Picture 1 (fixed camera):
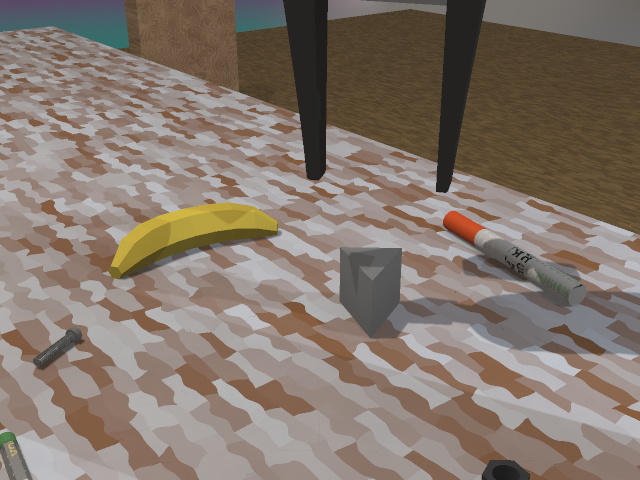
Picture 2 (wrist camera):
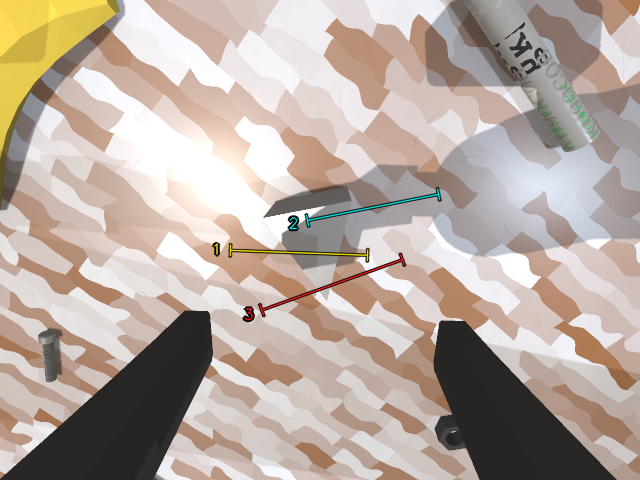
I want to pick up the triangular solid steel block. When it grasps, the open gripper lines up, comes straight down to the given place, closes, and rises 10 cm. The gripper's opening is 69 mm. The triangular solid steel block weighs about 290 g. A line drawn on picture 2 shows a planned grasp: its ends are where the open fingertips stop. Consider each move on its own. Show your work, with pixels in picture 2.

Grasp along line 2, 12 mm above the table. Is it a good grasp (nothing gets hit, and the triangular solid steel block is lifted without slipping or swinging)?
Open fingertips: (307, 220) and (438, 194)
Way in: a finger hits the triangular solid steel block at (288, 223).
Answer: No.

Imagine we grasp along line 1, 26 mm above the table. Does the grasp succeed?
Open fingertips: (230, 250) and (367, 255)
Way in: clear.
The fingers overlap it by 14 mm from their tips.
Width at the pads: 25 mm
Once gripped, the pads press on it about 25° from head-on.
Weight: about 290 g
Center of mass: (315, 229), 10 mm horizontally from the middle of where it's gripped
The pads can hold that.
Answer: Yes
